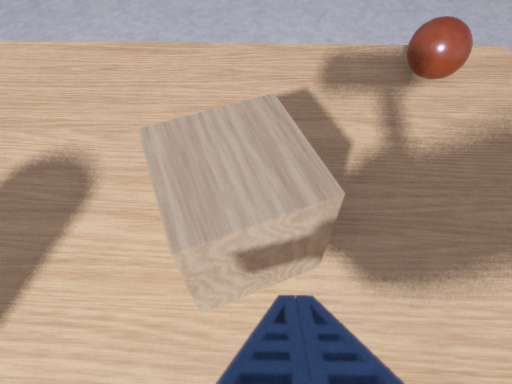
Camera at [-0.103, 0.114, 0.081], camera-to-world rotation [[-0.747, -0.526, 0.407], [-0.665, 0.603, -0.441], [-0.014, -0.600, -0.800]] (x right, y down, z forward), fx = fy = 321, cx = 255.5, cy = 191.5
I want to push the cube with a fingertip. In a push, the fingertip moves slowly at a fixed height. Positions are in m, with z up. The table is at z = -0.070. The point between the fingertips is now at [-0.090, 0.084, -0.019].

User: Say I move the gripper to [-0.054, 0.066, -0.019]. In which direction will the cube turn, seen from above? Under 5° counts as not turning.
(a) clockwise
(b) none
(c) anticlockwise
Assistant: b

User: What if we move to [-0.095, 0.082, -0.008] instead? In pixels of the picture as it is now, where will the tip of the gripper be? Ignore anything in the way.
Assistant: [315, 300]

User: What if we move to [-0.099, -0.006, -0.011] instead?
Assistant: [452, 141]

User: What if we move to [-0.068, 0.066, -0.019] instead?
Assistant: [275, 227]

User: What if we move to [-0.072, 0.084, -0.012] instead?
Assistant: [252, 259]
